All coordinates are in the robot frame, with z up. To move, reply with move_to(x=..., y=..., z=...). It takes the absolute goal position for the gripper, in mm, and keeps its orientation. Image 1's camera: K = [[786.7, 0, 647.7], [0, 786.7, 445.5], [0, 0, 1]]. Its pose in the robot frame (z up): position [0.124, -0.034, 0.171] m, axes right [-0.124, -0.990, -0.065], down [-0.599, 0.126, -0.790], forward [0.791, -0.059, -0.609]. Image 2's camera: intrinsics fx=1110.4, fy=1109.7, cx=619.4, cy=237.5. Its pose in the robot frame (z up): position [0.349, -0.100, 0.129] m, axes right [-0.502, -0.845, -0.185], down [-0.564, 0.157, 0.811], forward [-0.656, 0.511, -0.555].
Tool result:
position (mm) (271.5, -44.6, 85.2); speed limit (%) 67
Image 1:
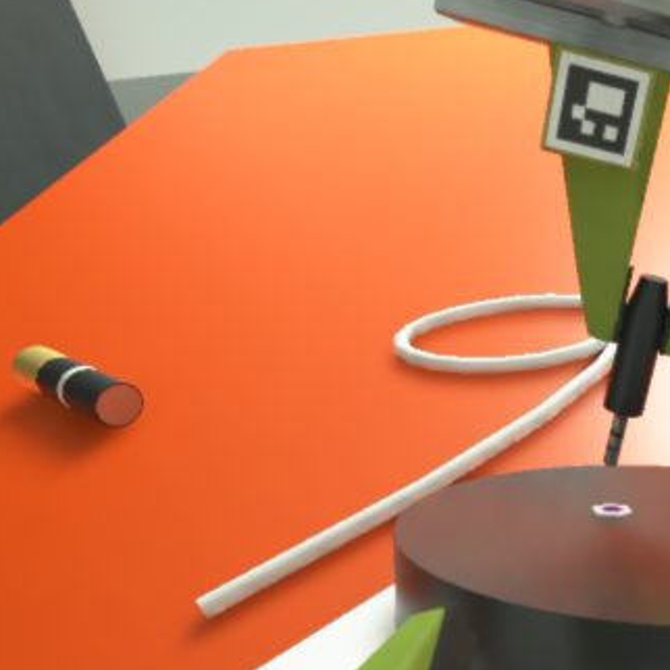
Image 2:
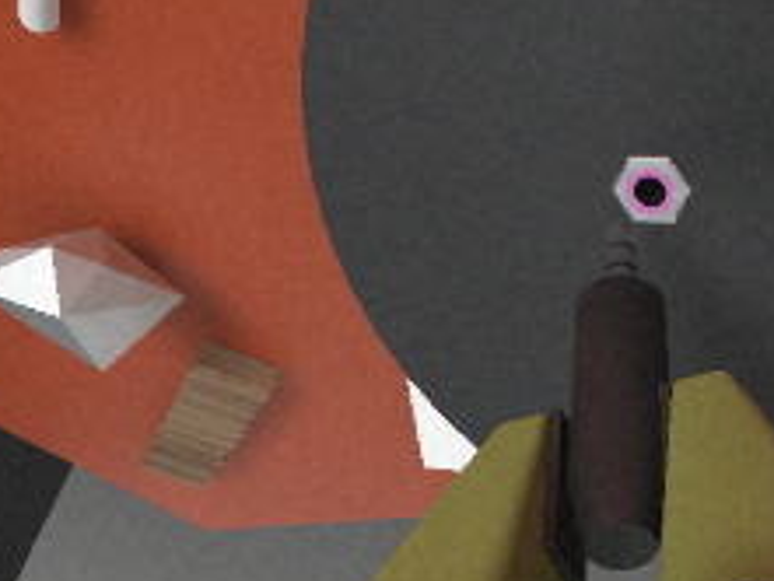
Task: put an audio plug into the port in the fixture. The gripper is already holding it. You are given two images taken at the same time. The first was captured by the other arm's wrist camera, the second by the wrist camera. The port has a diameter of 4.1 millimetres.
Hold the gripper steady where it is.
move_to(x=271.5, y=-44.6, z=85.2)
